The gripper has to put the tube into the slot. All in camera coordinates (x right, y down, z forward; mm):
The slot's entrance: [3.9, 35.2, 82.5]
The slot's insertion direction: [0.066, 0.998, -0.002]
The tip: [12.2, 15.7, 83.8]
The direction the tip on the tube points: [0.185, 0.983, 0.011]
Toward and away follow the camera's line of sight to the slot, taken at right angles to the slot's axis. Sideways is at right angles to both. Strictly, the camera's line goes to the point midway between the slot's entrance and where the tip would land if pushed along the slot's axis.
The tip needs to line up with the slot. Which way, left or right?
Left
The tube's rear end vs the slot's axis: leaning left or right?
Left
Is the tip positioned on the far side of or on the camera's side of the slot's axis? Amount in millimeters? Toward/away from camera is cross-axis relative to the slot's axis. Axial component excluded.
2.0 mm to the far side
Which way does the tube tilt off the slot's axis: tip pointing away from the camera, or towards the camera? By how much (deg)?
1.2° away
